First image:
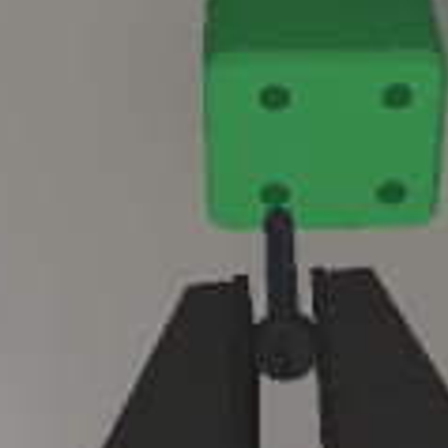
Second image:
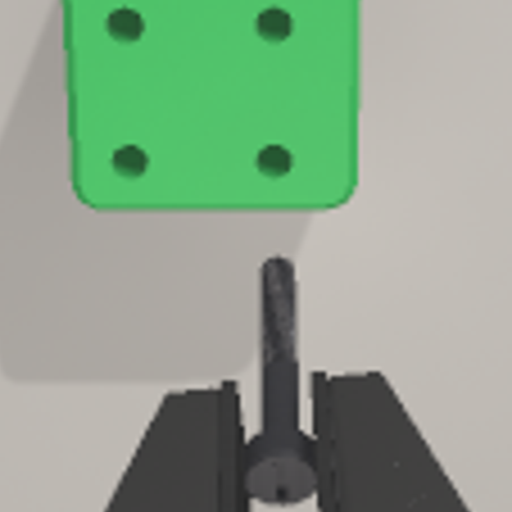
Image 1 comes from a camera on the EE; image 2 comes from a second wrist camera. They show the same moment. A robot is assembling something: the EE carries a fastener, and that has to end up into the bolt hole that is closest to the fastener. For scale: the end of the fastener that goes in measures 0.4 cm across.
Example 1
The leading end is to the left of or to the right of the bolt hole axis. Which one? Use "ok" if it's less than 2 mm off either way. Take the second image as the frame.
ok
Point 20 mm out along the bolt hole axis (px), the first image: (278, 177)
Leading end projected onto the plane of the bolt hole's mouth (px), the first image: (273, 96)
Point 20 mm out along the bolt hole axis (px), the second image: (275, 229)
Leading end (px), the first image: (278, 219)
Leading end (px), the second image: (278, 269)
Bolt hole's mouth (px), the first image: (274, 98)
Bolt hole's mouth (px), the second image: (274, 161)
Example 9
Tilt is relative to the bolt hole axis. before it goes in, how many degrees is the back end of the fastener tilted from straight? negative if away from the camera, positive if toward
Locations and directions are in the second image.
-11°
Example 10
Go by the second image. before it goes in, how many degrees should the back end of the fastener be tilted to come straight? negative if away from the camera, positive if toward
+11°
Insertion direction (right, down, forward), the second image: [-0.03, -0.38, 0.92]
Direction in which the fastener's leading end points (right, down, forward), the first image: [-0.05, -0.36, 0.93]
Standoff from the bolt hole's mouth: 29.6 mm
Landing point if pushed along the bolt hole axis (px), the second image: (275, 163)
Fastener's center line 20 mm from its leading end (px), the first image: (282, 296)
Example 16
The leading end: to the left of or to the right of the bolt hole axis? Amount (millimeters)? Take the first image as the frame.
0.2 mm left
